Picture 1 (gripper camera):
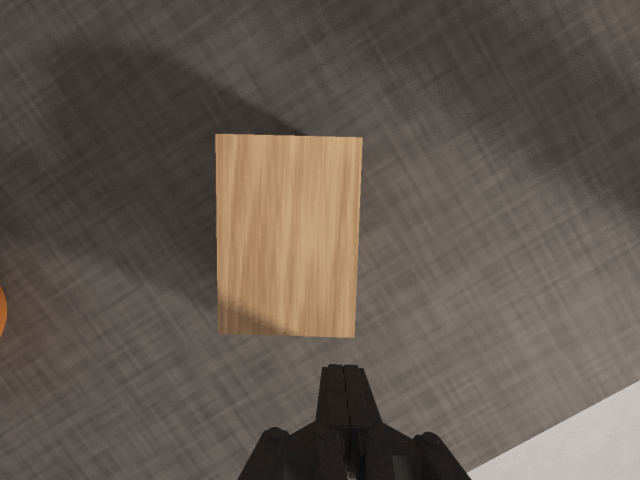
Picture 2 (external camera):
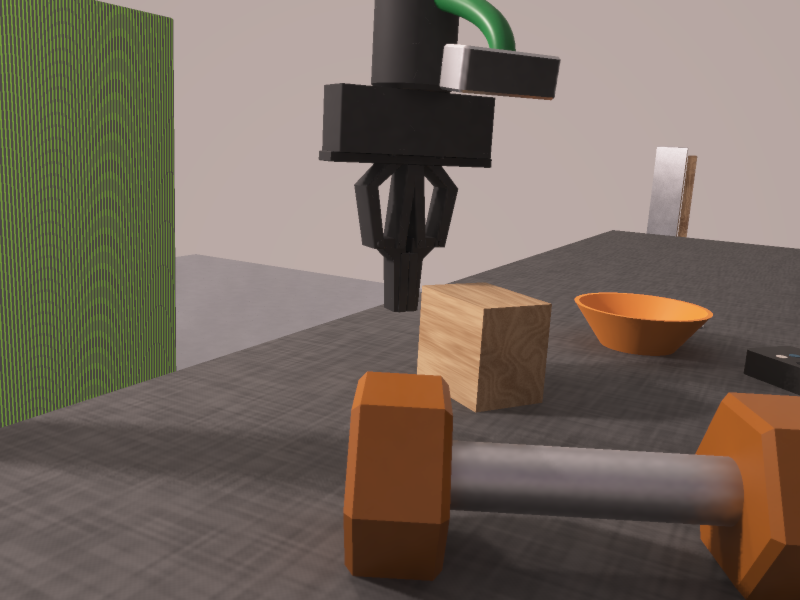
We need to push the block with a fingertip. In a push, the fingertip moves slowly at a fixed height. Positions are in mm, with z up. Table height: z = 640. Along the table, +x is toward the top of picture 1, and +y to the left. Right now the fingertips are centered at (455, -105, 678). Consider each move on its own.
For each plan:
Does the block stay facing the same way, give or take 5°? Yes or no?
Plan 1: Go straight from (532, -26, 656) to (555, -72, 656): No
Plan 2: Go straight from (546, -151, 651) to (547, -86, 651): No
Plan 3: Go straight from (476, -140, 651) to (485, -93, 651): No
